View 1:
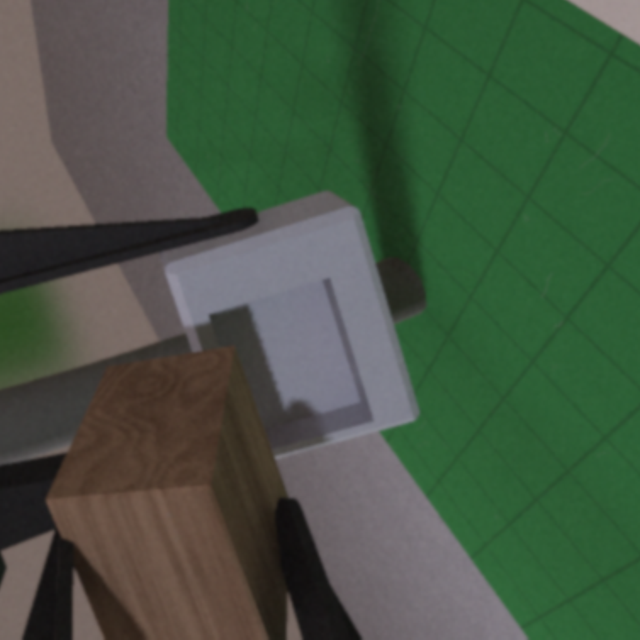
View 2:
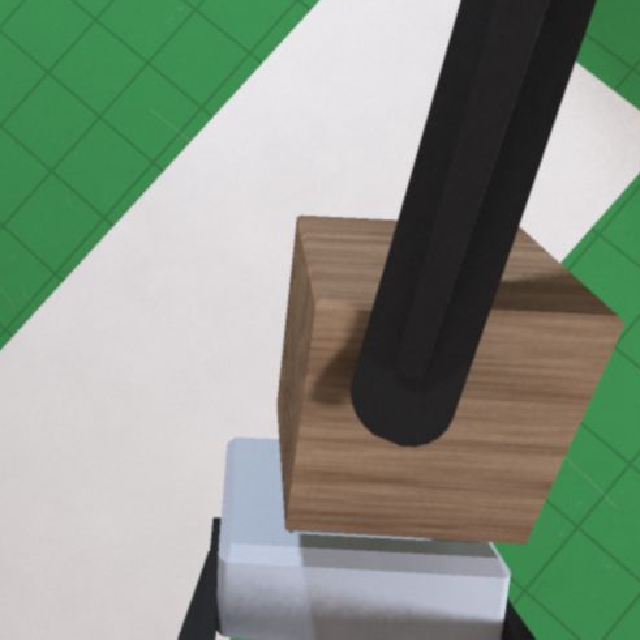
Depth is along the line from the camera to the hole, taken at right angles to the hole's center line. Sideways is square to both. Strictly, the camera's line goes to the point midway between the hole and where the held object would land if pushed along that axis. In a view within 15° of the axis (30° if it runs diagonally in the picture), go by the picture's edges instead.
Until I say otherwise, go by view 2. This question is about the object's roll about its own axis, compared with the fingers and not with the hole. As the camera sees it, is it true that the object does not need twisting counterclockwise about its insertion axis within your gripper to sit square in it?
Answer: Yes

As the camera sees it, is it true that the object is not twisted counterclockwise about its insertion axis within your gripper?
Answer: No

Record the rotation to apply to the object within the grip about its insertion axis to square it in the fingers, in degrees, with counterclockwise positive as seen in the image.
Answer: -26°

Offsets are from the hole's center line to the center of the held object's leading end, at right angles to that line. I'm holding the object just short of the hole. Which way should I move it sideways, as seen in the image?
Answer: Left.

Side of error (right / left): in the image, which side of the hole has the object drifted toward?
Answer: Right

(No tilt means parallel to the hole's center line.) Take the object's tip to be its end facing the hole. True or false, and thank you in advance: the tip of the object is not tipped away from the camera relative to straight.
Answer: False

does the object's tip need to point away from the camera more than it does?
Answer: no

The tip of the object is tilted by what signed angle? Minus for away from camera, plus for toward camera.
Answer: -16°

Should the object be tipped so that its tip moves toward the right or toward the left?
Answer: Its tip should move toward the right.

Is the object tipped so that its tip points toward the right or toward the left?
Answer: Its tip points toward the left.

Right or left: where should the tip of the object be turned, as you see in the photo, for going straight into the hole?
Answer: right

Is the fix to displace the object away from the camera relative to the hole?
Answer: Yes
